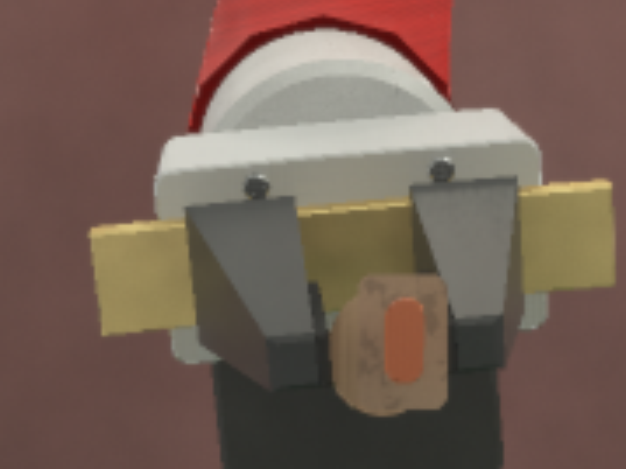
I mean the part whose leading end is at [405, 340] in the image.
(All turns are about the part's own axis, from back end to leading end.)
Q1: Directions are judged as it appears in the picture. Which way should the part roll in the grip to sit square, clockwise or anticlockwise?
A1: Anticlockwise
